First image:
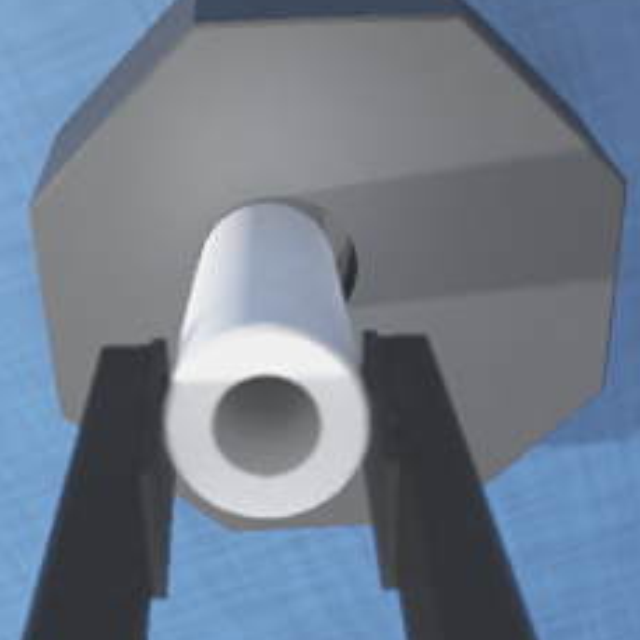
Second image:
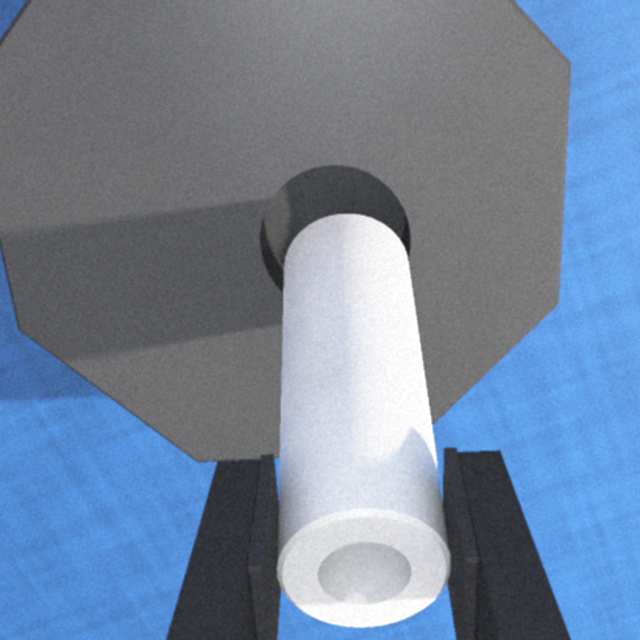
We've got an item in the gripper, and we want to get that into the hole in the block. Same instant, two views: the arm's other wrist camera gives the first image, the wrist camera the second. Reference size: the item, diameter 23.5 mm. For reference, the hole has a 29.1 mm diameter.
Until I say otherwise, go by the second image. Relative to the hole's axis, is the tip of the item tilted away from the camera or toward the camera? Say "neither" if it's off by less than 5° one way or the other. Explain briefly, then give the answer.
If it were straight, the item would be seen about 17° from end-on
It's seen about 31° from end-on
Its tail end leans 31 - 17 = 14° away from the camera, so its tip points toward the camera
=> toward
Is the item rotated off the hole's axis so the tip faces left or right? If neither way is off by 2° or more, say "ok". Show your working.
Tip at (346, 270)
50 mm back along its center line: (356, 442)
If it were straight, that would be at (349, 373)
The difference has a component of 7.7 px right
At about 6.67 px/mm, that's 7.7 / 6.67 = 1.2 mm
Its tail end leans asin(1.2 / 50) = 1° that way, so its tip points left
=> ok
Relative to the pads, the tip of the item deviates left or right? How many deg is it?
1° left
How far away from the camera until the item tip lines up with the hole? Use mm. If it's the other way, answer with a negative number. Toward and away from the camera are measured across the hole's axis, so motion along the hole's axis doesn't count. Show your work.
The second image: tip at (346, 270), hole at (335, 242)
The first image: tip at (267, 268), hole at (277, 269)
Let g be the gap along the axis, d the offset away from the second image's camera, and s the offset to the right in the second image
s ≈ 2.0 mm
In the second image it looks 5.1 mm out along the axis: 0.27 g + 0.96 d - 0.02 s = 5.1
In the first image it looks -0.3 mm out along the axis: 0.46 g - 0.89 d - 0.06 s = -0.3
Solving: g = 6.5 mm, d = 3.5 mm
=> -3.5
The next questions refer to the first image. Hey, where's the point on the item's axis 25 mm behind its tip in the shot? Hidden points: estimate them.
(267, 305)
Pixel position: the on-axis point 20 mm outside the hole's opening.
(281, 324)
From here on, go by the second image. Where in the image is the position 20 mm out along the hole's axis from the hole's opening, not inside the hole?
(335, 274)
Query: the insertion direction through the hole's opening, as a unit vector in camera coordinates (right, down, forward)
[-0.04, -0.49, 0.87]
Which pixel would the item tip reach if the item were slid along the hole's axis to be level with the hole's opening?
(346, 260)
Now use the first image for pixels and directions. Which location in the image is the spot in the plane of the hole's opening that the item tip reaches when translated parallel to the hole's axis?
(266, 252)
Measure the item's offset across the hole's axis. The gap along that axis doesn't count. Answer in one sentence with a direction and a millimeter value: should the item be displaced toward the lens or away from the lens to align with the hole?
It should be displaced 3.6 mm away from the lens.
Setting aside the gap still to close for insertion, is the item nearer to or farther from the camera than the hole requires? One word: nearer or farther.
nearer
